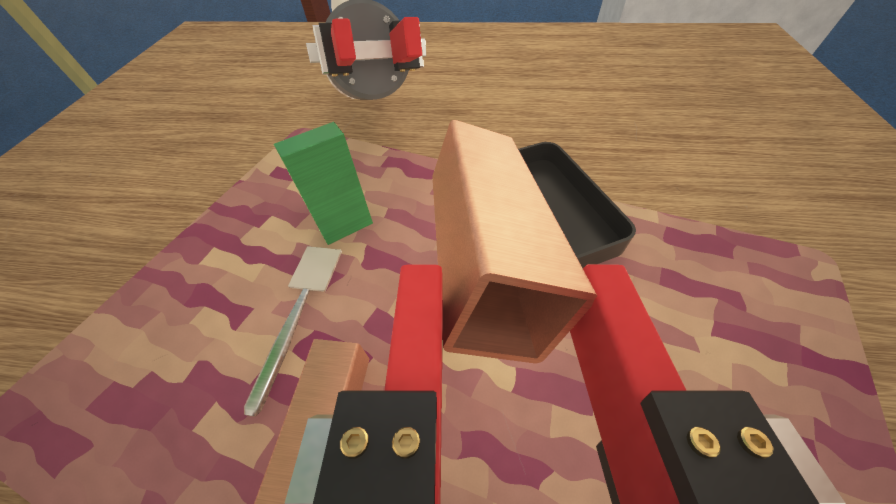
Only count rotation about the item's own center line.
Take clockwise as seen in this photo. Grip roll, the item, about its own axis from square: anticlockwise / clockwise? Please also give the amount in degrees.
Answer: Clockwise, 18°
